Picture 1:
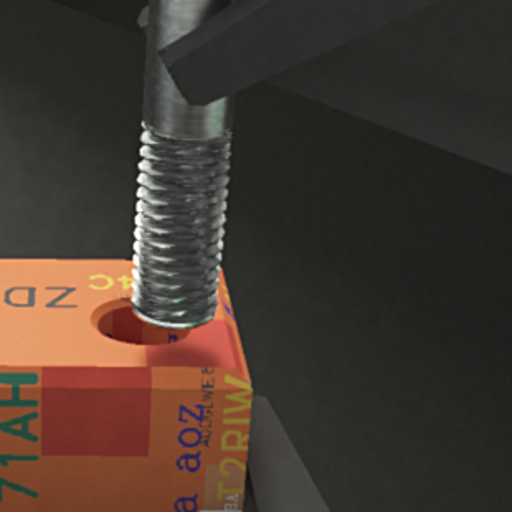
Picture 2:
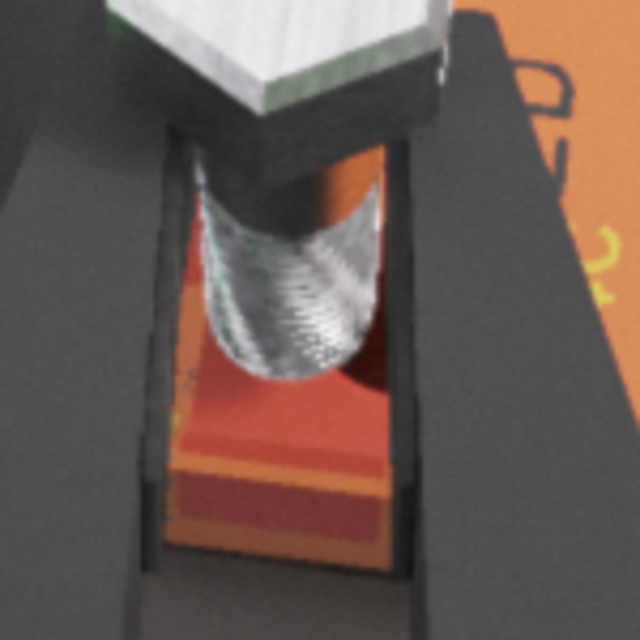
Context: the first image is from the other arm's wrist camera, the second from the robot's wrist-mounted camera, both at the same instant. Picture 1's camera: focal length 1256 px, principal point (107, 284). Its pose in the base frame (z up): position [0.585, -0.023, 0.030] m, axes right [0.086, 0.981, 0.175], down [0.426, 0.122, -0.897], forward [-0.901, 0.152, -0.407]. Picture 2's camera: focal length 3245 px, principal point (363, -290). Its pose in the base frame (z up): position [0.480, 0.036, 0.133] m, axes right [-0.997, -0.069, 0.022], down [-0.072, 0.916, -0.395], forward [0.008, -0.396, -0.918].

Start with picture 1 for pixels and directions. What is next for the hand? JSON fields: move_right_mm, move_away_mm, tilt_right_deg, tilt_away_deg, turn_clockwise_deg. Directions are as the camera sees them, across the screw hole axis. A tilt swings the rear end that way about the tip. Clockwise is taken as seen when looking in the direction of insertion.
{"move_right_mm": -2.7, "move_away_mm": 5.0, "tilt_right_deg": -1, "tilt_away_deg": 1, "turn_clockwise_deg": 0}
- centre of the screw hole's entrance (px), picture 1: (144, 319)
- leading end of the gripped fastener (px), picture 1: (173, 311)
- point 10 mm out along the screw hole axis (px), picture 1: (148, 224)
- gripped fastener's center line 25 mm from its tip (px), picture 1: (193, 44)
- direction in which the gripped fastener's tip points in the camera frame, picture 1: [-0.04, 0.90, 0.44]
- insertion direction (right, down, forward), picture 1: [-0.02, 0.90, 0.43]
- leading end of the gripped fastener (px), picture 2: (290, 305)
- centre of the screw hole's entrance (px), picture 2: (403, 301)
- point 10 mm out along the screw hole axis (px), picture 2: (412, 219)
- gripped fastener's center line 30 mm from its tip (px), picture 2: (289, 30)
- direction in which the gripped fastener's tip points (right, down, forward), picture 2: [-0.02, 0.52, 0.86]
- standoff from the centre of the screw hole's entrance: 3.5 mm
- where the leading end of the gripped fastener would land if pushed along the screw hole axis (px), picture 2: (289, 332)
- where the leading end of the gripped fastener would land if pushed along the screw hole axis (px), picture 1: (171, 345)
